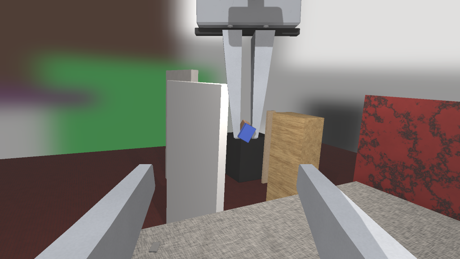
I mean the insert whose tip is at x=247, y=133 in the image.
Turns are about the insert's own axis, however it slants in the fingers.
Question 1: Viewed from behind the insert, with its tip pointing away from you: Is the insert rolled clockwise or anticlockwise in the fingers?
Anticlockwise
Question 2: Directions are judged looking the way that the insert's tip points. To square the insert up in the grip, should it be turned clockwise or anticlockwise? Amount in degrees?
Clockwise, 29°
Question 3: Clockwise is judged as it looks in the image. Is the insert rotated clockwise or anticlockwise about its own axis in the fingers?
Clockwise
